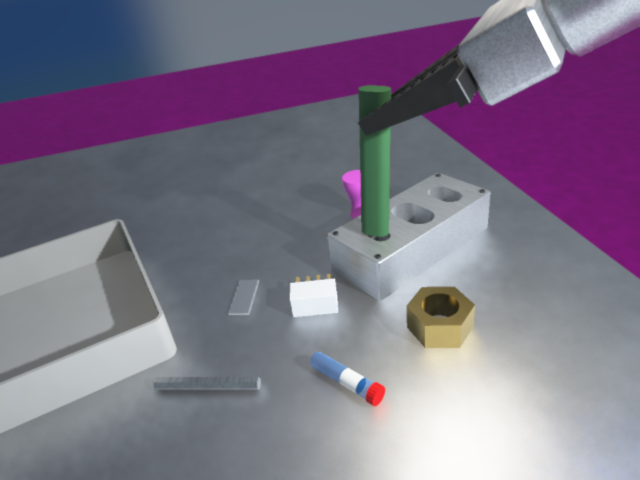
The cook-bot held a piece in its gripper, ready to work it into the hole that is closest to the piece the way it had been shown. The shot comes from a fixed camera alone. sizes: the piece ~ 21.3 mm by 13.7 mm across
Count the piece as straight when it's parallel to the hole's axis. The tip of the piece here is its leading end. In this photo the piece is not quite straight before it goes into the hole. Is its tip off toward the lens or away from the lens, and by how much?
Toward the lens, 2°
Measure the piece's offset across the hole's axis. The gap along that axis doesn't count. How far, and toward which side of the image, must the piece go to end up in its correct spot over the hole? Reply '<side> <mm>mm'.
right 2mm
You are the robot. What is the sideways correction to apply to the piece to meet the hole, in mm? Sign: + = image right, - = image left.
+2 mm
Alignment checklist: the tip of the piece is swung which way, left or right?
left
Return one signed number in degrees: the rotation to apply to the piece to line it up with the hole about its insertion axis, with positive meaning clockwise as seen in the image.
25
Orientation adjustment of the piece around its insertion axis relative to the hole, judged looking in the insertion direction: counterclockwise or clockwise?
clockwise
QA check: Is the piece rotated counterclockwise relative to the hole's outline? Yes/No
Yes
